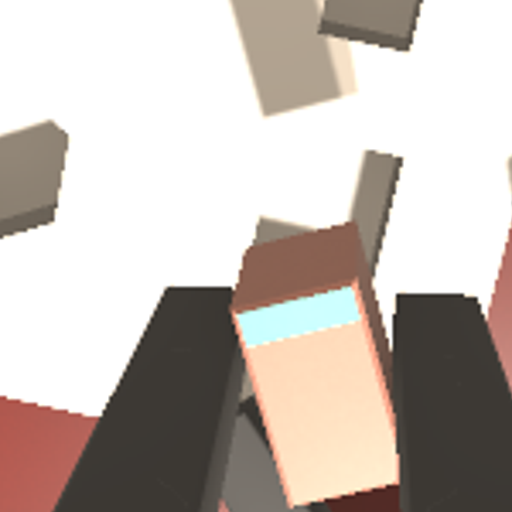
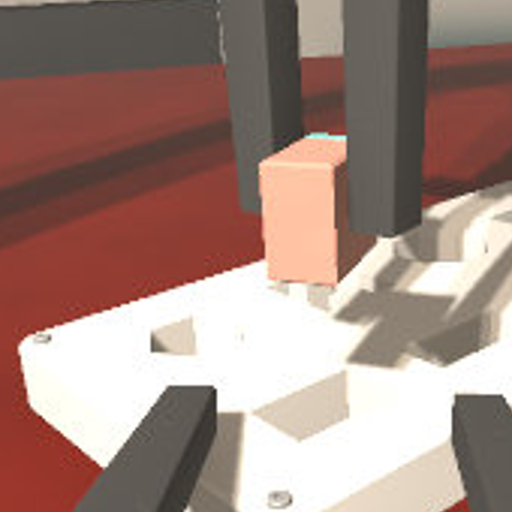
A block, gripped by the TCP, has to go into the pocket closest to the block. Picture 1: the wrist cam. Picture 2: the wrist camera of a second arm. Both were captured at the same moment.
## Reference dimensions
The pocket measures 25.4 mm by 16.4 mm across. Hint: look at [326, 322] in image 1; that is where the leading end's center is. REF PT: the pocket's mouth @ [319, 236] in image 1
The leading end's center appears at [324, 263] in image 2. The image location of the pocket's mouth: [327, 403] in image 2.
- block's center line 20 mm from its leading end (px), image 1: [321, 396]
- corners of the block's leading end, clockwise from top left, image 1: [251, 249], [352, 224], [398, 394], [300, 416]
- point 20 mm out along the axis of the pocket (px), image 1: [314, 288]
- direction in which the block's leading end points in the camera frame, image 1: [0.06, -0.24, 0.97]
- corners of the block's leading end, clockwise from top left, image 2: [271, 280], [316, 242], [373, 247], [335, 287]
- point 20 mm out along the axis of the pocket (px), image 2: [323, 305]
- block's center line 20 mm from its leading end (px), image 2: [320, 149]
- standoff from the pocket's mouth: 28.6 mm
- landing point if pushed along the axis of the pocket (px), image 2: [331, 407]
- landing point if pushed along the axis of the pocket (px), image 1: [330, 243]
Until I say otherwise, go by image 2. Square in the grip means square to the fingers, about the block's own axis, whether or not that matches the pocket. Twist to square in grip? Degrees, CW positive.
+16.2°
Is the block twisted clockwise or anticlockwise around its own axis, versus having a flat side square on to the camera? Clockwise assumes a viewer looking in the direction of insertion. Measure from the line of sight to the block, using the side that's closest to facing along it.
clockwise
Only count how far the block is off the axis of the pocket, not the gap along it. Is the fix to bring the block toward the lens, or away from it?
Away from the lens, 1.6 mm.
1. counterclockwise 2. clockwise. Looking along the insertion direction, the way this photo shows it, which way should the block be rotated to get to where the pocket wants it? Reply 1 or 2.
2
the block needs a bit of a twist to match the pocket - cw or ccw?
cw
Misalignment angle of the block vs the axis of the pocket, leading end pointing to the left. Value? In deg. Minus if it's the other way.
0.0
